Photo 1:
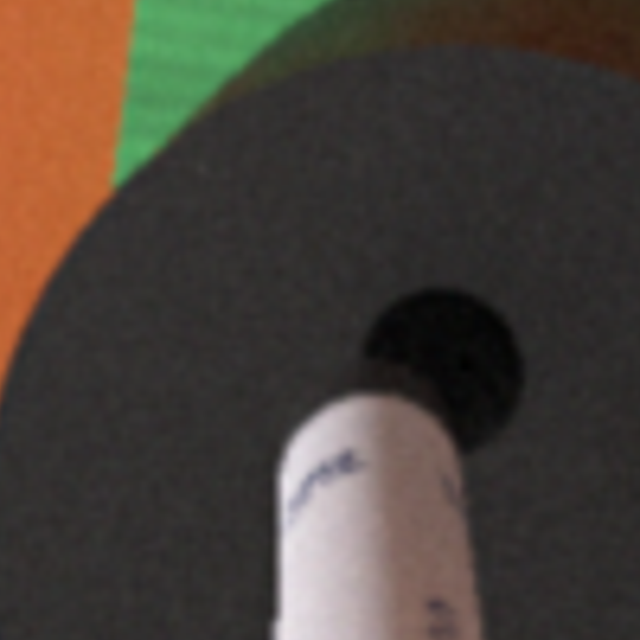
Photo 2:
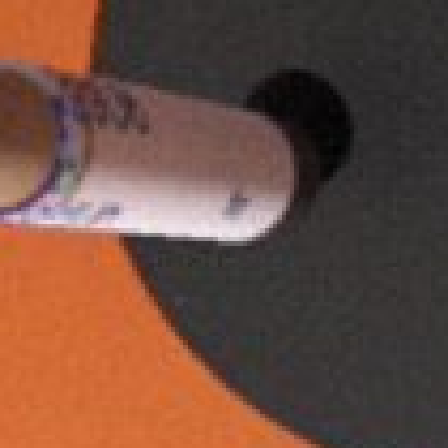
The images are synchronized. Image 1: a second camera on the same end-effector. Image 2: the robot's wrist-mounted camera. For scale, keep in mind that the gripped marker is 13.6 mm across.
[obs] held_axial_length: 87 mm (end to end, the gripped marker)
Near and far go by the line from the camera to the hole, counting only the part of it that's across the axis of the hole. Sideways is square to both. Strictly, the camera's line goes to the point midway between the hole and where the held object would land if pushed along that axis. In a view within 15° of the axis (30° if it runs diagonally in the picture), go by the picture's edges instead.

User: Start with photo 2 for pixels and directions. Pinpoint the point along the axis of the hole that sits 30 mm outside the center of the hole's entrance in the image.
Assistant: [183, 174]
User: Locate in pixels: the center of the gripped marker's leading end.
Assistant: [265, 179]
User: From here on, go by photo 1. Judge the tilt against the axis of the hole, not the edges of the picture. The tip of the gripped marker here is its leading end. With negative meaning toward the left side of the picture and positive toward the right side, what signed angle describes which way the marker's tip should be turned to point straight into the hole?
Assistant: +12°
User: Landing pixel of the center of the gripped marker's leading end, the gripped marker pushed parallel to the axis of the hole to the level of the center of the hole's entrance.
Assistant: [400, 387]
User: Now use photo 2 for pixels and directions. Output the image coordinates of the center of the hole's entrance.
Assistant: [296, 129]
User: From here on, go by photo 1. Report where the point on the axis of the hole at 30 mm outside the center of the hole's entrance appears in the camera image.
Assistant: [365, 512]
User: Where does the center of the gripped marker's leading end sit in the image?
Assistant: [368, 443]
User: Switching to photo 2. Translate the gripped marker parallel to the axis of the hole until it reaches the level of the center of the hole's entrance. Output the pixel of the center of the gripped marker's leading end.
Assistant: [309, 160]
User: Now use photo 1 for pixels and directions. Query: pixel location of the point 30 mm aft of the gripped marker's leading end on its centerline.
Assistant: [378, 606]
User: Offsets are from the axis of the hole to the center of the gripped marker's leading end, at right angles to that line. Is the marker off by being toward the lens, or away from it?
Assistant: Away from the lens, 3.0 mm.
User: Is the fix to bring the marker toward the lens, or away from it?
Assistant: Toward the lens, 3.0 mm.
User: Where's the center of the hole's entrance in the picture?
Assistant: [441, 371]
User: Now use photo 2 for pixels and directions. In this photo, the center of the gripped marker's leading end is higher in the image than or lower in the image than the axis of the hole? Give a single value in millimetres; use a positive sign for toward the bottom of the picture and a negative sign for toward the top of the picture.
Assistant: 3.8
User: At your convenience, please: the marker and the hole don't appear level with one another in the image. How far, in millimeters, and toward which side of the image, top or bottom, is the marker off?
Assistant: Toward the bottom, 3.8 mm
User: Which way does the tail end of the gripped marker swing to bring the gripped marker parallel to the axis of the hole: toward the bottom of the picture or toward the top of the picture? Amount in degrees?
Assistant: down, 12°
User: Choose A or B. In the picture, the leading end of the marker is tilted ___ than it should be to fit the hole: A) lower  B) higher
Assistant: A
